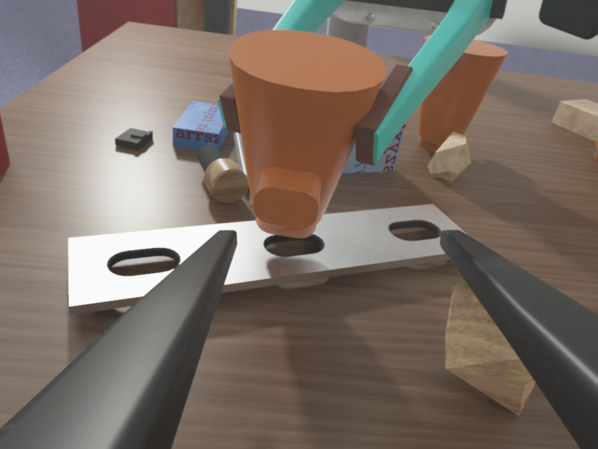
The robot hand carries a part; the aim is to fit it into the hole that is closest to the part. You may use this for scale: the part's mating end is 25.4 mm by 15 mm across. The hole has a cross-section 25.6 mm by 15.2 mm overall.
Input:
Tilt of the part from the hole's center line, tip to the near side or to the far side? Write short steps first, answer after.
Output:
Tip at [285, 225]
50 mm back along its center line: [300, 115]
If it were straight, that would be at [301, 109]
The difference has a component of 5.4 px to the near side
At about 0.94 px/mm, that's 5.4 / 0.94 = 5.7 mm
Its tail end leans asin(5.7 / 50) = 7° that way, so its tip points to the far side
Answer: Far side

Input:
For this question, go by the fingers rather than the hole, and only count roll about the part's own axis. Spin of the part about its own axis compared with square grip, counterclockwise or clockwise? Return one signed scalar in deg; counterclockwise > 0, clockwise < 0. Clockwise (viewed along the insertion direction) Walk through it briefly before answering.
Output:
Across its tip, its midline runs from [257, 221] to [314, 229]
Square in the fingers, that would run from [261, 215] to [311, 235]
So it's rolled about 22° counterclockwise
Answer: 22

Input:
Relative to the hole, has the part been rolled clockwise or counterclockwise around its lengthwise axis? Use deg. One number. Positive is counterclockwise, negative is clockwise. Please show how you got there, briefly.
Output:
Across its tip, its midline runs from [257, 221] to [314, 229]
Matched to the hole, that would run from [258, 229] to [312, 221]
So it's rolled about 25° clockwise
Answer: -25

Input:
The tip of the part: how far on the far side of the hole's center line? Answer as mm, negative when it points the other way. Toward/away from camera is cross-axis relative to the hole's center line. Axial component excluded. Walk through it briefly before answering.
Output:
Tip at [285, 225], hole at [294, 243]
Gap along the axis ≈ 8.9 mm
Pushed straight in, it lands at [283, 242]
Its miss has a component of 0.4 px to the near side
Scale that way ≈ 1.32 px/mm
Offset = 0.4 / 1.32 = 0.3 mm
Answer: -0.3

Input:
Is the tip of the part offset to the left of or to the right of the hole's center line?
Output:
Left

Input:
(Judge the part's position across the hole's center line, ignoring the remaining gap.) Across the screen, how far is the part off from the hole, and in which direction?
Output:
4.6 mm to the left
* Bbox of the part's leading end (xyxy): [257, 213, 314, 238]
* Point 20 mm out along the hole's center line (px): [300, 203]
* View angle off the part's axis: 51°
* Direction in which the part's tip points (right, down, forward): [-0.12, 0.77, 0.63]
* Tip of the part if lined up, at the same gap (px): [296, 226]
